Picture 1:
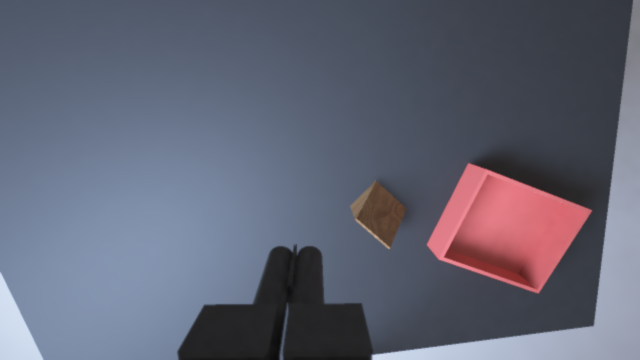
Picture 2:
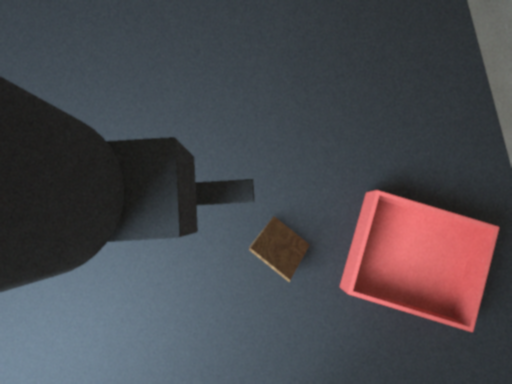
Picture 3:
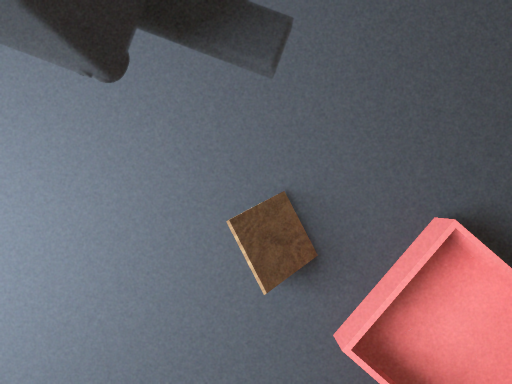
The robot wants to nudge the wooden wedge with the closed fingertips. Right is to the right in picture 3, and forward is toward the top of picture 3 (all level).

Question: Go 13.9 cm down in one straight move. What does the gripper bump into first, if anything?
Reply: Nothing
